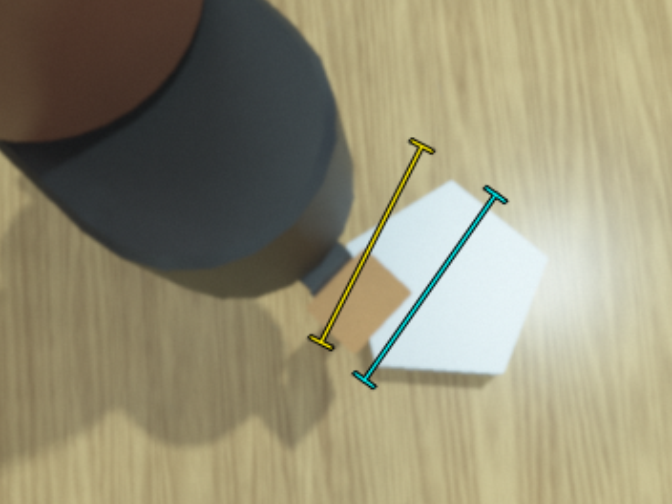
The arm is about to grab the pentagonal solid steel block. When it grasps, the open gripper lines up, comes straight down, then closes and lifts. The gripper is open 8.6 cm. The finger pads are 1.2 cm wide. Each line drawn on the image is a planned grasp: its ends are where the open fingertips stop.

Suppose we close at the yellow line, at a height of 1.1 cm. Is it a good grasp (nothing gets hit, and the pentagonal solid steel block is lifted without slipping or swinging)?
No
